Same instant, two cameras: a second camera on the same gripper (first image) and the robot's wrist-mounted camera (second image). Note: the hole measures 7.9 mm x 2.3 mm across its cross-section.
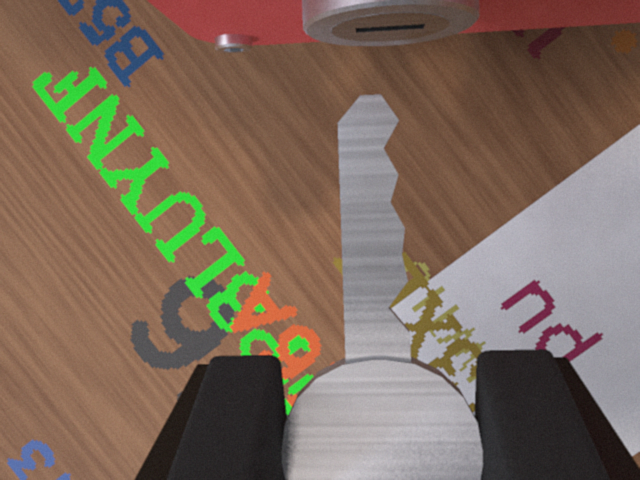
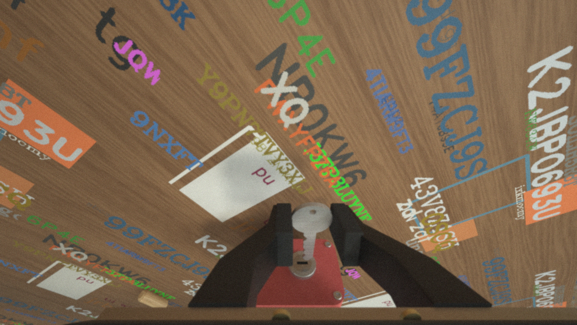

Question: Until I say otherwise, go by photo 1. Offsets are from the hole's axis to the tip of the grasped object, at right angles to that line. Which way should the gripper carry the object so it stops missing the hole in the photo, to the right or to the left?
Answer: It should carry it to the right.
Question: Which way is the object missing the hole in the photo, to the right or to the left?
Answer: It's missing it to the left.
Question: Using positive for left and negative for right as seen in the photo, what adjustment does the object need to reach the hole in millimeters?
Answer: -2.5 mm
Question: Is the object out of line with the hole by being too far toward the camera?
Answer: Yes
